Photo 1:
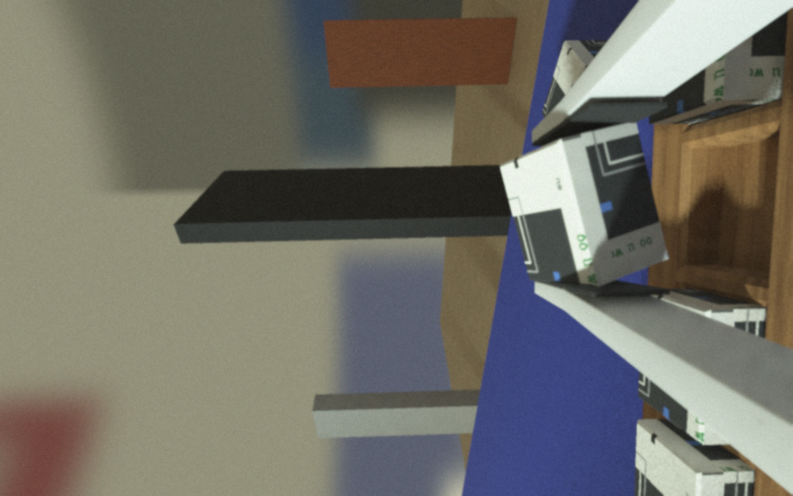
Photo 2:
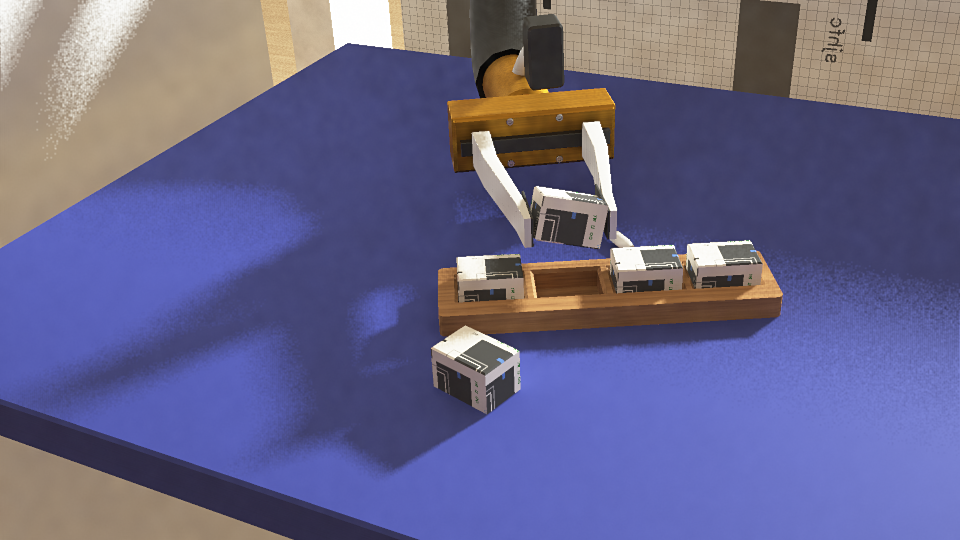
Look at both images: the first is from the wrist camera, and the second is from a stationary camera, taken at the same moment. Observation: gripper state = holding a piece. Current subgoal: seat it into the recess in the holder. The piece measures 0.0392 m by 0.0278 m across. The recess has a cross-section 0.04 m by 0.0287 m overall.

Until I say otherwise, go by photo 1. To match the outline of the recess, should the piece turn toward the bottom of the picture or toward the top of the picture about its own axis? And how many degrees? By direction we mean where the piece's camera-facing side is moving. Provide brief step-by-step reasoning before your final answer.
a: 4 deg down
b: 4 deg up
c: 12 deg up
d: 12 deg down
Across its leading end, its midline runs from (598, 138) to (626, 255)
Matched to the recess, that would run from (601, 137) to (622, 255)
So it's rolled about 4° toward the top of the picture
So: a
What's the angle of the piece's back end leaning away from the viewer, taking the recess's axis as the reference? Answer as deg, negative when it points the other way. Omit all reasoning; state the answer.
-18
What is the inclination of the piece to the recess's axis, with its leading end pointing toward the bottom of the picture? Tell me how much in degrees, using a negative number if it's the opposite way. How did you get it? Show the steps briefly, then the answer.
Leading end at (612, 197)
20 mm back along its center line: (561, 213)
If it were straight, that would be at (548, 199)
The difference has a component of 14.7 px toward the bottom of the picture
At about 3.32 px/mm, that's 14.7 / 3.32 = 4.4 mm
Its back end leans asin(4.4 / 20) = 13° that way, so its leading end points toward the top of the picture
So: -13
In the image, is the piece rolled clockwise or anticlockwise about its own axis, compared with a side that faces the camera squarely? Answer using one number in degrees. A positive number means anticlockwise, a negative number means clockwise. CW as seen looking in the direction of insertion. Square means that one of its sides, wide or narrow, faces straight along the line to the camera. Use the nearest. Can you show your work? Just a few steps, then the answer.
Across its leading end, its midline runs from (598, 138) to (626, 255)
Square to the camera, that would run from (593, 140) to (631, 254)
So it's rolled about 6° clockwise
So: -6
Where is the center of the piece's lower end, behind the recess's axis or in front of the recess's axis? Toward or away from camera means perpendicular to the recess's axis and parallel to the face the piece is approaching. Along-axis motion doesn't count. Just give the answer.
behind
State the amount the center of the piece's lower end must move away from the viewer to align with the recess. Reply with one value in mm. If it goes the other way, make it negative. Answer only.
-3.2
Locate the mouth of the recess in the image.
(720, 207)
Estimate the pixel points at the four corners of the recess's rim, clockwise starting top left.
(686, 148), (772, 129), (761, 280), (680, 265)
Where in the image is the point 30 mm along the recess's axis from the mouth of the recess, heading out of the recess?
(622, 209)
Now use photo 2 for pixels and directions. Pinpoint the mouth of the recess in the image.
(567, 281)
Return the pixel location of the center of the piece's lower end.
(562, 239)
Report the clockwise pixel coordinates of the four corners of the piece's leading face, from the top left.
(527, 230), (587, 239), (597, 249), (535, 240)
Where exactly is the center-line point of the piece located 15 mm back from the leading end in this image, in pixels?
(567, 215)
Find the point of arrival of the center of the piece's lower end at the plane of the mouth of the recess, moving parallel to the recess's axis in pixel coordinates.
(562, 284)
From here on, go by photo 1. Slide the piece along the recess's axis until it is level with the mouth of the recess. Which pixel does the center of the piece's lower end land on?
(711, 195)
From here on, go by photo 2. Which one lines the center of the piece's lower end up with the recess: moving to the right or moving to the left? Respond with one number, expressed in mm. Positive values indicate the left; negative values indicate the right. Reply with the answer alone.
-3.4
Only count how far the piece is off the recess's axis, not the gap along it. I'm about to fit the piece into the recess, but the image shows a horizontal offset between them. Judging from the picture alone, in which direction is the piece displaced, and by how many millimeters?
Left, 3.4 mm.
